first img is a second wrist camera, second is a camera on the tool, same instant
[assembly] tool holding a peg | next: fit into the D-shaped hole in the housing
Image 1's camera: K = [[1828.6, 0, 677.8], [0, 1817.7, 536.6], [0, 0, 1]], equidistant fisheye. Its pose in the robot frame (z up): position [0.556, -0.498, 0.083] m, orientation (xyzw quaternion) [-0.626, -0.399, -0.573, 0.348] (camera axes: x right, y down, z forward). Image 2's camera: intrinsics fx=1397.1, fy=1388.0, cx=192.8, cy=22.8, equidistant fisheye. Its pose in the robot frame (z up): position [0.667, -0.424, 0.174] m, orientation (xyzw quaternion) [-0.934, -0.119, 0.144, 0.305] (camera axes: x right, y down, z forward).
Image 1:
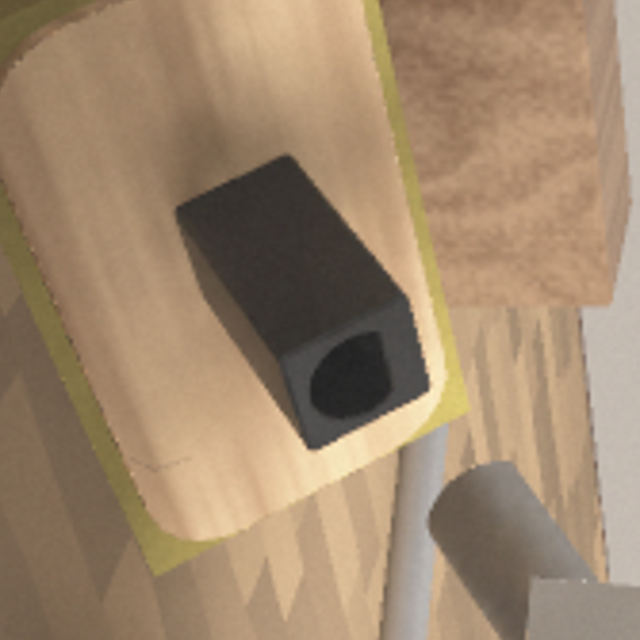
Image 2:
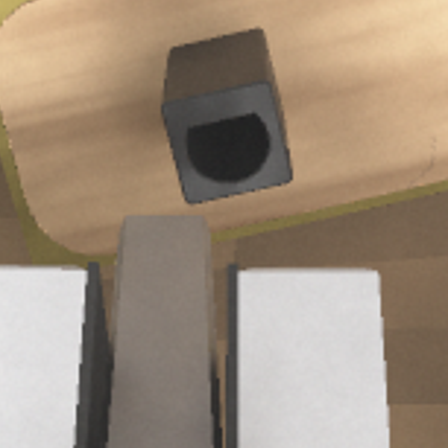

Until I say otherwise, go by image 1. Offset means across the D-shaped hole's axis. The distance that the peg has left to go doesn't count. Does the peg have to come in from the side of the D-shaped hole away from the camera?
No
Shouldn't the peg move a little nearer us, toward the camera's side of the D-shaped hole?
No
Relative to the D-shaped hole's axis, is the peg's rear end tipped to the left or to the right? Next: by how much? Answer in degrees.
2° left
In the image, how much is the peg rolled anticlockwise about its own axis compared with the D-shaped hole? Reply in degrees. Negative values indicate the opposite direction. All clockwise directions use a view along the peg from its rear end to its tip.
-14
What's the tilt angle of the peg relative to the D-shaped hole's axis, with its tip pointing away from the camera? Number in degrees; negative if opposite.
-1
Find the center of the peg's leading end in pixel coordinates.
[476, 500]
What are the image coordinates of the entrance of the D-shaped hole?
[359, 377]
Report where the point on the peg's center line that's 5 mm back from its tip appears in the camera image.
[504, 541]
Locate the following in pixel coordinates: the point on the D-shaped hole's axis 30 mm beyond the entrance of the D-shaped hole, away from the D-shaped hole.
[519, 588]
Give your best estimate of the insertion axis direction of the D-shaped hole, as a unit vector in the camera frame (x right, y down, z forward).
[-0.55, -0.64, 0.54]
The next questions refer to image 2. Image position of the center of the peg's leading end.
[164, 237]
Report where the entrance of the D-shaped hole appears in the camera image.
[227, 144]
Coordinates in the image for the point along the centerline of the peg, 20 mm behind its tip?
[163, 326]
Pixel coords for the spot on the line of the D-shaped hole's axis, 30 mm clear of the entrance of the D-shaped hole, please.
[229, 239]
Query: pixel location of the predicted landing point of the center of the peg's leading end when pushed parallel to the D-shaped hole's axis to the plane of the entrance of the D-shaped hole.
[172, 157]
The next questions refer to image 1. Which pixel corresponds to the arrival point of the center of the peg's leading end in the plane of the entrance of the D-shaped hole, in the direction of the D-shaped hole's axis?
[342, 327]
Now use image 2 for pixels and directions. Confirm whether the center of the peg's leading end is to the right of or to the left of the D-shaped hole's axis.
left
